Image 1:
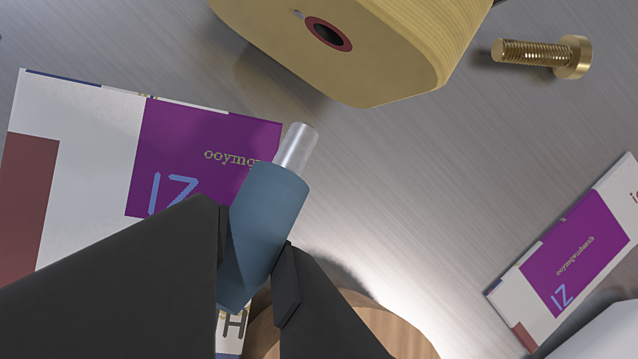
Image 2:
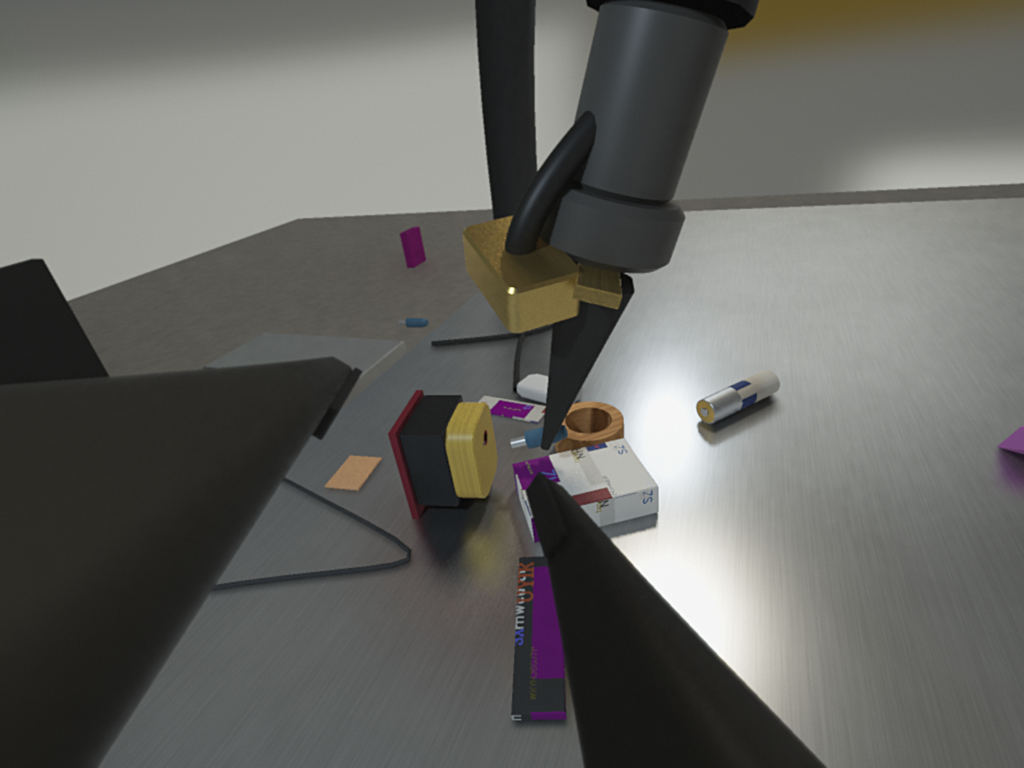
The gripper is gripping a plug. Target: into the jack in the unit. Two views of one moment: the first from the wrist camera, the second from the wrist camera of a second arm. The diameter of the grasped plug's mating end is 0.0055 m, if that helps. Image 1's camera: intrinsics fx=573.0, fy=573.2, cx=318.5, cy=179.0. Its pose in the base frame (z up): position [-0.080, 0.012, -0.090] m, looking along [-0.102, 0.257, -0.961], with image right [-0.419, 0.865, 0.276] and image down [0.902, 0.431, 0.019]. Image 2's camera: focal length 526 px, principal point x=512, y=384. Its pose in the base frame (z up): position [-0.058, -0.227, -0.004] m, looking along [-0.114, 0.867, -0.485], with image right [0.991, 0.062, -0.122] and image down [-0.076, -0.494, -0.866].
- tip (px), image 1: x=306, y=127
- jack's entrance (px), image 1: x=328, y=34
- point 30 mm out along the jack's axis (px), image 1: x=231, y=188
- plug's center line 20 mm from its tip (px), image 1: x=258, y=223
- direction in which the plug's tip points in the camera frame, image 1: [0.40, -0.84, 0.36]
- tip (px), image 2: x=511, y=444
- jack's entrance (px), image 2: x=485, y=437
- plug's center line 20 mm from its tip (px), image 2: x=541, y=436
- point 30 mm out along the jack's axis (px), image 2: x=535, y=437
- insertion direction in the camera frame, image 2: [-0.98, 0.02, 0.21]
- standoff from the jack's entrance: 13.0 mm
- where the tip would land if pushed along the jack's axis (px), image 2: x=490, y=443
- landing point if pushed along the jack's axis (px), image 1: x=343, y=68
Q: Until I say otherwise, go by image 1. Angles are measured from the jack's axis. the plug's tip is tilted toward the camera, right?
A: no
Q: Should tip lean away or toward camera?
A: toward
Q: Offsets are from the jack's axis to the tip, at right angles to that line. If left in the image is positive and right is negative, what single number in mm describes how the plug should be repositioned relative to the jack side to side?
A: +5.4 mm
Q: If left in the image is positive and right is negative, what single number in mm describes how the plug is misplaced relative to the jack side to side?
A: -5.4 mm
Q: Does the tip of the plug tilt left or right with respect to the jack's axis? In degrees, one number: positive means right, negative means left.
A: -4
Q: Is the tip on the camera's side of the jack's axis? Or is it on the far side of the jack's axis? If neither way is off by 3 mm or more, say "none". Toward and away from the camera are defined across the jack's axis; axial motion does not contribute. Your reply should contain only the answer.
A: far side
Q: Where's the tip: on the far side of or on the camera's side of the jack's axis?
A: far side
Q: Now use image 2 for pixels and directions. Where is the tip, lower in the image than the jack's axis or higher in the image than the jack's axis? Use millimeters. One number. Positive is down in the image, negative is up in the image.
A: 3.8
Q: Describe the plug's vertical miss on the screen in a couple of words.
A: Too far down
